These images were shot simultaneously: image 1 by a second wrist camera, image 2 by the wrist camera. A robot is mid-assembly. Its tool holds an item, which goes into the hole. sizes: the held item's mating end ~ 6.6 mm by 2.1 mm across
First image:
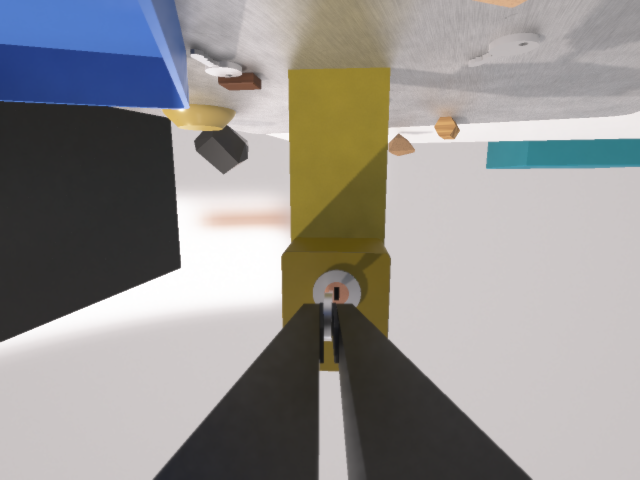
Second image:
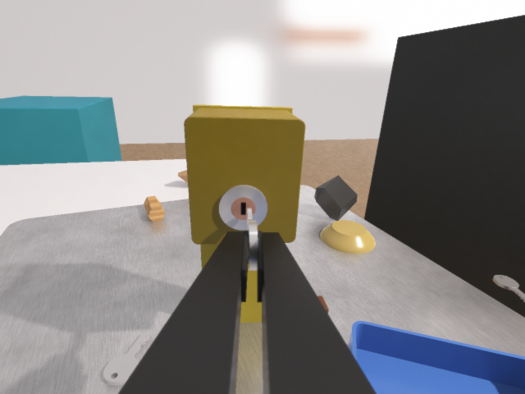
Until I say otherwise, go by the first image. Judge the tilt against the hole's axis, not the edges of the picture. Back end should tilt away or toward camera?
away
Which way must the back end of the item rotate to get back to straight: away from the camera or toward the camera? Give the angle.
Away from the camera, 2°
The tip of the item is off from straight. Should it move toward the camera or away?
toward
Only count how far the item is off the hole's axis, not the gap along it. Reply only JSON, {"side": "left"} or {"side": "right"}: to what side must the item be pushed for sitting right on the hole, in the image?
{"side": "right"}
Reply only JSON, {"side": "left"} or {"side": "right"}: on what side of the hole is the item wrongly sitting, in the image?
{"side": "left"}
